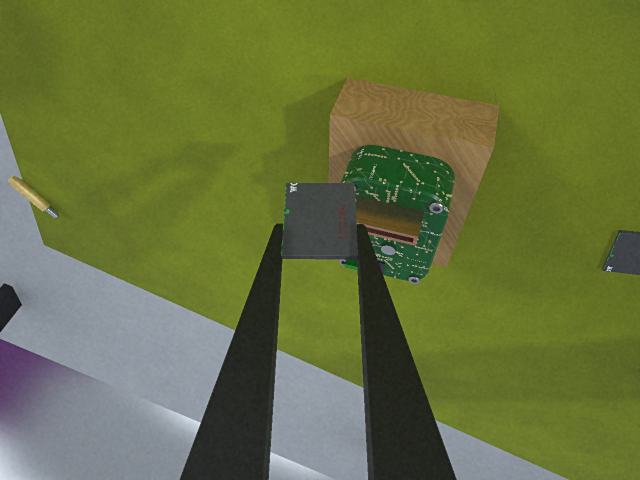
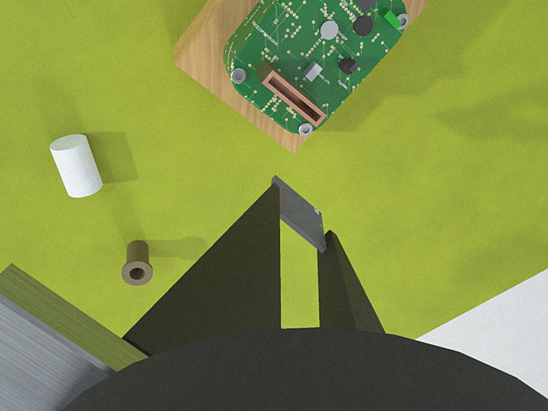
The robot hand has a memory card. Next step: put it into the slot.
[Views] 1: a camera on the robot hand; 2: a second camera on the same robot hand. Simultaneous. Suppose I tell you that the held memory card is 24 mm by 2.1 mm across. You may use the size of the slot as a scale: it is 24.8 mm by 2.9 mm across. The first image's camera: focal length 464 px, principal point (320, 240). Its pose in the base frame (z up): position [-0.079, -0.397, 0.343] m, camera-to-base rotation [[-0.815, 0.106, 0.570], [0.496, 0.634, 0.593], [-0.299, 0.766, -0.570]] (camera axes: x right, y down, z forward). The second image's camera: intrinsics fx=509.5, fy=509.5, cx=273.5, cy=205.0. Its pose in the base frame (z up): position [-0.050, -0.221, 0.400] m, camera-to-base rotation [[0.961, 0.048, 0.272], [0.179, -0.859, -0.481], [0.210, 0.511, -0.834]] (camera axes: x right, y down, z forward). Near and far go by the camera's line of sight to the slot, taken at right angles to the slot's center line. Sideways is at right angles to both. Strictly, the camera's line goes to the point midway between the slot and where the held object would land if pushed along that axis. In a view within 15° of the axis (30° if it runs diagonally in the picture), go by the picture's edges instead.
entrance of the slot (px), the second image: (295, 99)

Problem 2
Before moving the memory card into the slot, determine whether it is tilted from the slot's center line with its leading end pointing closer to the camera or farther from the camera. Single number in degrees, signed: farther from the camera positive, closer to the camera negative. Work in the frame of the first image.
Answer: 5

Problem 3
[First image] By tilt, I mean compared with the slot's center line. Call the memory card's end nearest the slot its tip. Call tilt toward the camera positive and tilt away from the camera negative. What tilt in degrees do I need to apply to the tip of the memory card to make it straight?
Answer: +5°
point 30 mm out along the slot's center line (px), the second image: (318, 132)
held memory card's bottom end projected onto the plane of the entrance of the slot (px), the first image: (325, 171)
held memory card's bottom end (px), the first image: (320, 184)
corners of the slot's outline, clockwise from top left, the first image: (352, 223), (413, 238), (412, 242), (352, 228)
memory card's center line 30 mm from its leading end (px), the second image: (297, 227)
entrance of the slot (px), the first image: (382, 233)
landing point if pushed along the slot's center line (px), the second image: (292, 187)
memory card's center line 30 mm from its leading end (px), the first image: (319, 252)

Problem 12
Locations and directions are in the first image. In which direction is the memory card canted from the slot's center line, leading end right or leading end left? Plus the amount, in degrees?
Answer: left, 17 degrees
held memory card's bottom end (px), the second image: (296, 195)
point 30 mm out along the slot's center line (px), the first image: (364, 295)

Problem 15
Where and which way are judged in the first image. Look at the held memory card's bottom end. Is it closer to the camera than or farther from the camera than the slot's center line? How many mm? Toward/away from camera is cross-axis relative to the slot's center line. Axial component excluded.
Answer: closer, 23.0 mm

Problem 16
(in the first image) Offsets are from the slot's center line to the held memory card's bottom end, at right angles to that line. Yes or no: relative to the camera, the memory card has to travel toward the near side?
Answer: No
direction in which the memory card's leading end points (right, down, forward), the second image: [0.03, -0.37, 0.93]

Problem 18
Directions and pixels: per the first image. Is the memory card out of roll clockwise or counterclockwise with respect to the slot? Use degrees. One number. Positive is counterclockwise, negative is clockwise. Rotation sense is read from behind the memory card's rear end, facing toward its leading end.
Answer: 0
